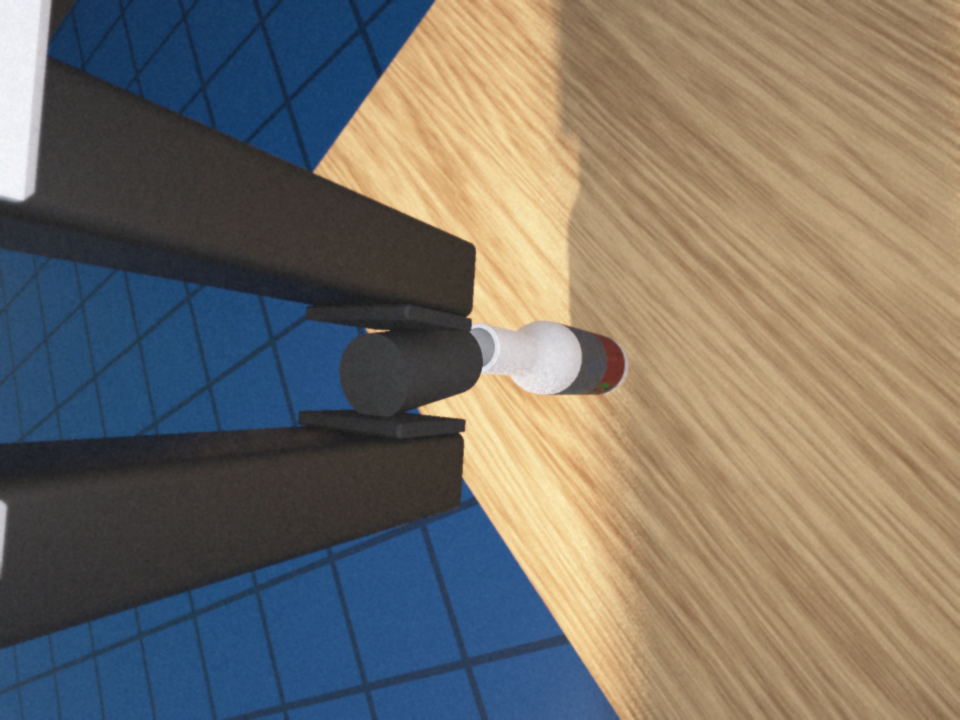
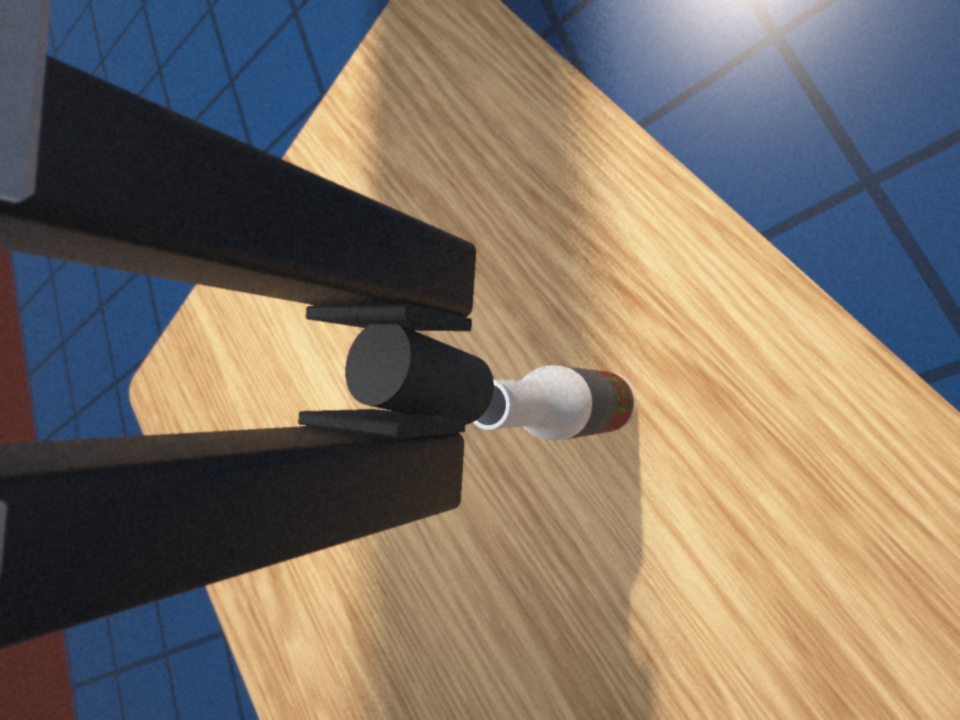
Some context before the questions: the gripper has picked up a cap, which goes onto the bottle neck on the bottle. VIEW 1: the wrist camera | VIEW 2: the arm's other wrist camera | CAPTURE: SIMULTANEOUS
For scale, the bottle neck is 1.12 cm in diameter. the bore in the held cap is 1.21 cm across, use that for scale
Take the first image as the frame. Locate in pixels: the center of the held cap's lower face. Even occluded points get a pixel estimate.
(452, 359)

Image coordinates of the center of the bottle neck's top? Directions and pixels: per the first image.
(477, 348)

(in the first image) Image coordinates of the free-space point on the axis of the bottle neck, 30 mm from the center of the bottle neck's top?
(389, 335)

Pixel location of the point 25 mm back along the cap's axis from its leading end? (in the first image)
(376, 375)

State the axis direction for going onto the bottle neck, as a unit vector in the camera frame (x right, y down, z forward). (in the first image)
[0.51, 0.06, 0.86]

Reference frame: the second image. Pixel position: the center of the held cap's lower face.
(464, 389)

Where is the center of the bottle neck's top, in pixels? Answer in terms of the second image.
(487, 404)

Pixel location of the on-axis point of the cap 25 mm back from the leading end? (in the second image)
(380, 363)

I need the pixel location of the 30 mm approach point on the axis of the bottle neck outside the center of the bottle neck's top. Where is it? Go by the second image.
(400, 406)

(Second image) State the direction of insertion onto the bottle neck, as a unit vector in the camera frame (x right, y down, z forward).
[0.51, 0.06, 0.86]

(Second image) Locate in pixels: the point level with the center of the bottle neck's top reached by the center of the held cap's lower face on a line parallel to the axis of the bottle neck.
(488, 390)

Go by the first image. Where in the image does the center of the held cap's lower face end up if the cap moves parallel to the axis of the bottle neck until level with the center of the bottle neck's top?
(476, 361)

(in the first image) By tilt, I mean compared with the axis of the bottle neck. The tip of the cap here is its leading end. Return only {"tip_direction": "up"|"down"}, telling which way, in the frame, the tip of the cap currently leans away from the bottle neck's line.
{"tip_direction": "up"}

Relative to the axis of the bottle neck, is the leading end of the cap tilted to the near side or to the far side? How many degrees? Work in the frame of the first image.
Far side, 4°

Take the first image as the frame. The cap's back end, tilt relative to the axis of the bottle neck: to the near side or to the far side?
Near side

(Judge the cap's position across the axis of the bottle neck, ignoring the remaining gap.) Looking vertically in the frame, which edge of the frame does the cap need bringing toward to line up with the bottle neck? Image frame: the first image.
The top edge

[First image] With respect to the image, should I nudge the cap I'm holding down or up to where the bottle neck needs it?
up

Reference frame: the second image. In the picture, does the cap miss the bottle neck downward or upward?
It misses upward in the picture.

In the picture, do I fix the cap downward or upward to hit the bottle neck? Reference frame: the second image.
Fix it downward in the picture.

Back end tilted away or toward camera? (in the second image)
away

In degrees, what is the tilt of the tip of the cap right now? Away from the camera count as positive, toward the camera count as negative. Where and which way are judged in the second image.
-2°

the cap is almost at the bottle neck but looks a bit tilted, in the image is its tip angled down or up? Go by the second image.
its tip is angled down.

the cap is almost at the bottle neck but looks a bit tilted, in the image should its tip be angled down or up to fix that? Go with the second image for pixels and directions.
its tip should be angled up.
